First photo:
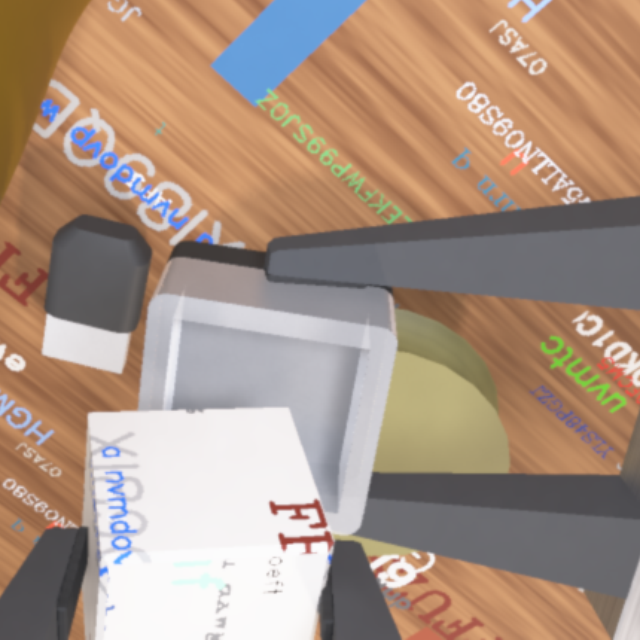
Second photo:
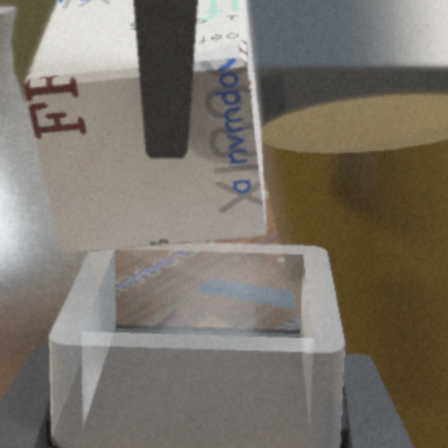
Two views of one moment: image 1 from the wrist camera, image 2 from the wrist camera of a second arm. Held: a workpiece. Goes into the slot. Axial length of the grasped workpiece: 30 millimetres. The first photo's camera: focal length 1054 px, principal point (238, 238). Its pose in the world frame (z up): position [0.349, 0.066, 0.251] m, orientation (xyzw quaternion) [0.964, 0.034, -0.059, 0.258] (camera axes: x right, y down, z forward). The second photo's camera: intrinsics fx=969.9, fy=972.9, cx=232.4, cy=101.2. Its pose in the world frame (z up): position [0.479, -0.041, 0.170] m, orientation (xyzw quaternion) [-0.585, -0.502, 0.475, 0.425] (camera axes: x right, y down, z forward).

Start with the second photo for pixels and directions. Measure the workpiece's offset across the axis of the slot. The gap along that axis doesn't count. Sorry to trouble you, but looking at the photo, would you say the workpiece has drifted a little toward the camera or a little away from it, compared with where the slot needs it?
away

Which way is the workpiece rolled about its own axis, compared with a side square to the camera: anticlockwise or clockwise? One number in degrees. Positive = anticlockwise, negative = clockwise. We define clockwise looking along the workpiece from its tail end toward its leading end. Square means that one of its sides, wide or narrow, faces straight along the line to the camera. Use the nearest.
-8

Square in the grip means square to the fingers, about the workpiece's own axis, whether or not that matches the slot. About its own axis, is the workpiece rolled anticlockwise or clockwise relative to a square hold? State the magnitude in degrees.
5° clockwise

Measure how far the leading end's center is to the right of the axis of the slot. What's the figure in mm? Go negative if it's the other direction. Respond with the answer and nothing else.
-5

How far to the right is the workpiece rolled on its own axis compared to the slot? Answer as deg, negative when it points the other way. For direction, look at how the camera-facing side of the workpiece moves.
1

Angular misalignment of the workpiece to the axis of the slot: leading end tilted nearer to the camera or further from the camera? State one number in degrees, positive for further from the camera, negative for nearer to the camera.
17

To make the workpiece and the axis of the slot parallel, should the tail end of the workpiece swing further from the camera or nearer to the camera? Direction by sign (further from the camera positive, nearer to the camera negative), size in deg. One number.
17

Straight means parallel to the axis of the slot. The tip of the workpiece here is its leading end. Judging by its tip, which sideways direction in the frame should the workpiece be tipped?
Left

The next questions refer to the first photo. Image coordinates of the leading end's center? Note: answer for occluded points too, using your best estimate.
(180, 482)

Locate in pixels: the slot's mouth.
(258, 419)

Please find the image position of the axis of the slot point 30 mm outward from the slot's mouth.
(240, 531)

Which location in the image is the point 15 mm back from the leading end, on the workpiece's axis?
(194, 553)

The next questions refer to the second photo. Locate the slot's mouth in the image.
(203, 288)

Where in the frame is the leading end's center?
(170, 191)

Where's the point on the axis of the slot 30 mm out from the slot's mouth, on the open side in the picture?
(206, 96)

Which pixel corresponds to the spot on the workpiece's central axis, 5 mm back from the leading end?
(165, 164)

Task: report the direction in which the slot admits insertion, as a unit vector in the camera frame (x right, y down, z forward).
[-0.02, 0.98, 0.21]

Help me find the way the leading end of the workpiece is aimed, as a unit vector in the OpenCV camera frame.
[0.11, 0.87, 0.48]

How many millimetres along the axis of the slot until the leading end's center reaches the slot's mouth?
12 mm

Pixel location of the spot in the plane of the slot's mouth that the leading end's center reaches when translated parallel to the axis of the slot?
(169, 262)

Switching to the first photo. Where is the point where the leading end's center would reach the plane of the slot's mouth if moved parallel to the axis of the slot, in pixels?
(191, 440)

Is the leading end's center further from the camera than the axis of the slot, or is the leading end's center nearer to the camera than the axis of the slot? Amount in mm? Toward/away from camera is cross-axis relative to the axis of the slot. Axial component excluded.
7 mm further

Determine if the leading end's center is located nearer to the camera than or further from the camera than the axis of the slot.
Further
